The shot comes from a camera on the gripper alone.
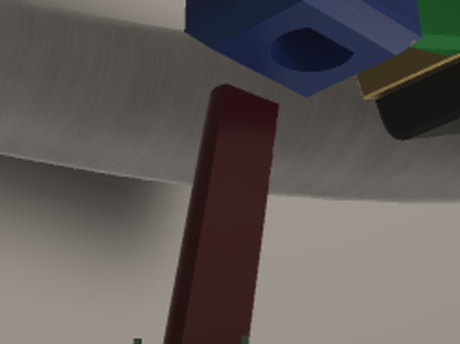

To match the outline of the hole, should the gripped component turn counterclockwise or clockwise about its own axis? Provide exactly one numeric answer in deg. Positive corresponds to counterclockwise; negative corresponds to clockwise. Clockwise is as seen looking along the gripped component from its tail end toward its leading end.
-19
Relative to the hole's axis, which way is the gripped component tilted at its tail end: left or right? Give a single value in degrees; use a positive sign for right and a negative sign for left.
-8
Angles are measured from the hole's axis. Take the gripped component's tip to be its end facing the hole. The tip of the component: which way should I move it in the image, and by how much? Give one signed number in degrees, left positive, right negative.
8°
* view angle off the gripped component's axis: 60°
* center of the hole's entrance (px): [312, 50]
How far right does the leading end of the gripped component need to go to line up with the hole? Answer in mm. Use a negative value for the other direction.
+7.9
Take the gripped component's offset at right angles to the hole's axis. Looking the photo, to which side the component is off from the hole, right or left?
Left
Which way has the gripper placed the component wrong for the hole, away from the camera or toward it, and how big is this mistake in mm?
Away from the camera, 8.0 mm.
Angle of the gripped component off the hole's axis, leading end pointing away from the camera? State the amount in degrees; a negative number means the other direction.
+3
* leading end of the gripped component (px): [244, 102]
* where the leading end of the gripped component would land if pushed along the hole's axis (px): [243, 87]
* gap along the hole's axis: 1.9 mm
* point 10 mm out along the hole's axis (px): [317, 134]
